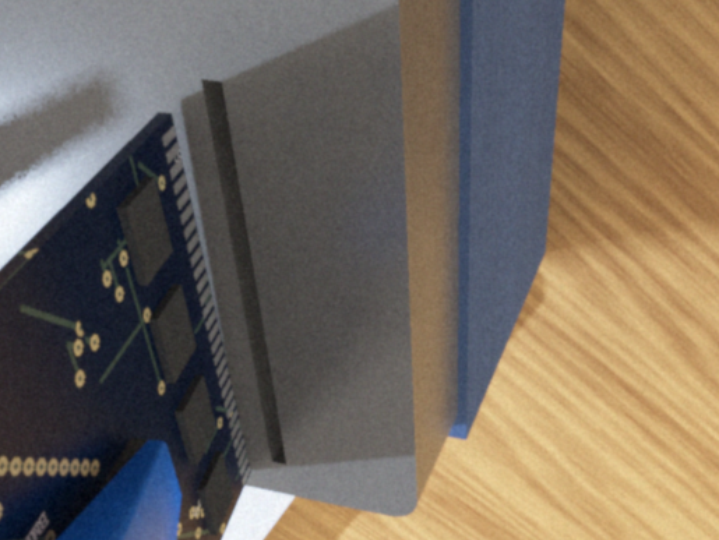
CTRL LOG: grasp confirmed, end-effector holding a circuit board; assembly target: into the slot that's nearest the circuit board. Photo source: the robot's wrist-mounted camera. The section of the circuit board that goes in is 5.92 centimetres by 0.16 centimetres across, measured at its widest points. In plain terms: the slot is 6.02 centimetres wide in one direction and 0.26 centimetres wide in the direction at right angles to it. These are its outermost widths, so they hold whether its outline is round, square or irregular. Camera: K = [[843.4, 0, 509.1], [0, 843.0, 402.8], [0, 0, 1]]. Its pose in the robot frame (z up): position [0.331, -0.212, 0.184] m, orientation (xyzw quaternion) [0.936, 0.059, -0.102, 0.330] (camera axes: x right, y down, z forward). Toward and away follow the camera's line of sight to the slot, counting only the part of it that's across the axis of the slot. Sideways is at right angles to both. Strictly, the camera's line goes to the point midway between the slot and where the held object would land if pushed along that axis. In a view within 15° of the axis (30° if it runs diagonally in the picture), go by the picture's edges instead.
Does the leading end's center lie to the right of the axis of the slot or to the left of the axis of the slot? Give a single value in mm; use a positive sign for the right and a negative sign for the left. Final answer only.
-2.2

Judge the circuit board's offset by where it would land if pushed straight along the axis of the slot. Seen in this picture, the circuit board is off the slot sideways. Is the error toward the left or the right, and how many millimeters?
Toward the left, 2.2 mm

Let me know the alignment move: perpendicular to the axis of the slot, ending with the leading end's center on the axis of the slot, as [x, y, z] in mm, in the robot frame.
[5.9, 3.4, 0.0]

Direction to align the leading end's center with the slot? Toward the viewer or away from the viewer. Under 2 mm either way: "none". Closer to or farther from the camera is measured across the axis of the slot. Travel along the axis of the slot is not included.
toward

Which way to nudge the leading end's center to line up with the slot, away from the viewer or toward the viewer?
toward

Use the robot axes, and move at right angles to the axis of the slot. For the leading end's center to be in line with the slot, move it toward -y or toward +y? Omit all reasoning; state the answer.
+y

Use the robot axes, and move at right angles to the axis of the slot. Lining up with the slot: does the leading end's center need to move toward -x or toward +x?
+x

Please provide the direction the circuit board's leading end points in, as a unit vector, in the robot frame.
[-0.17, 0.02, -0.99]

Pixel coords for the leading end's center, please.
(212, 320)

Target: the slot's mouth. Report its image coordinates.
(250, 303)

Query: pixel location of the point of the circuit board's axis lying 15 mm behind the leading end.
(173, 387)

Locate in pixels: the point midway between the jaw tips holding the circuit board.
(133, 462)

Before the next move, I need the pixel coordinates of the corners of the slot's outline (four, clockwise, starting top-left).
(201, 79), (221, 81), (286, 464), (271, 461)

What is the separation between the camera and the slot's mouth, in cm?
12.2 cm

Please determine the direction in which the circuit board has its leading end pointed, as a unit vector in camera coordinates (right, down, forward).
[0.06, -0.64, 0.76]

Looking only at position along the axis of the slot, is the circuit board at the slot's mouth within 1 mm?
yes

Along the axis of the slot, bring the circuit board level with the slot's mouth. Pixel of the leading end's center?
(215, 317)
